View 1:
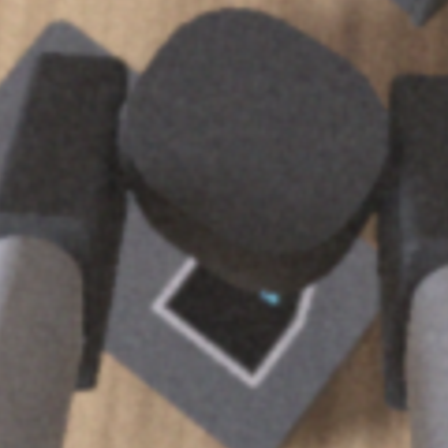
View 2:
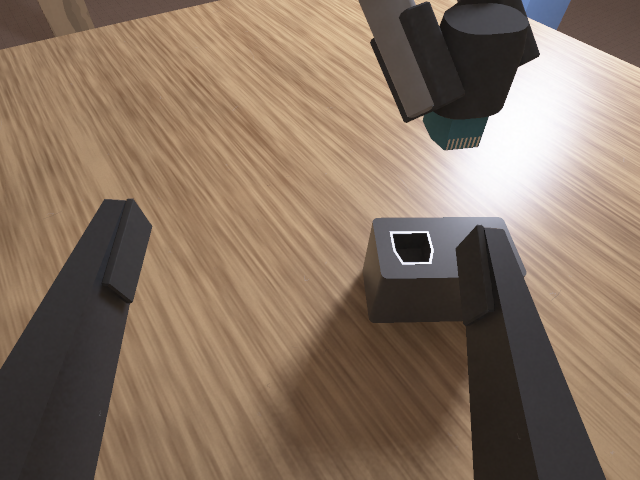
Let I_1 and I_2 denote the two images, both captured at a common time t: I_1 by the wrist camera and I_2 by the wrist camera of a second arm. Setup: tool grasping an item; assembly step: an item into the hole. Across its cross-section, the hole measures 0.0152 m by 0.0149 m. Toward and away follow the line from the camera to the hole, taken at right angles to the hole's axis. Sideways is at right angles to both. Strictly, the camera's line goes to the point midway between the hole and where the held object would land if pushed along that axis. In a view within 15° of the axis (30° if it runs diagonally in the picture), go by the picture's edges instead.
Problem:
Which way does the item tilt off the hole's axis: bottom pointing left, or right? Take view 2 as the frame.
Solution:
Right

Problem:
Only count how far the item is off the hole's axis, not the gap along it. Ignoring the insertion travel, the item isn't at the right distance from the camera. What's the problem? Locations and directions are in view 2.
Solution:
It's too close to the camera.

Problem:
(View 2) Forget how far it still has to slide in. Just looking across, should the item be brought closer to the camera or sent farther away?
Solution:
farther away
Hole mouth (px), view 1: [243, 294]
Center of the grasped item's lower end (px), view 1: [252, 195]
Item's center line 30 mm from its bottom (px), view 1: [256, 133]
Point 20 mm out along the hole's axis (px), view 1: [235, 273]
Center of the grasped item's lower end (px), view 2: [452, 133]
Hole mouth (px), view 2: [412, 247]
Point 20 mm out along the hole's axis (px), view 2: [424, 215]
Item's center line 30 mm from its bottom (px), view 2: [482, 27]
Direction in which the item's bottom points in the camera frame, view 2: [0.03, 0.62, 0.78]
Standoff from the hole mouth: 59.3 mm
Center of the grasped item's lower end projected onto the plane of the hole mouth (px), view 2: [410, 254]
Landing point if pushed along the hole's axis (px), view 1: [270, 281]
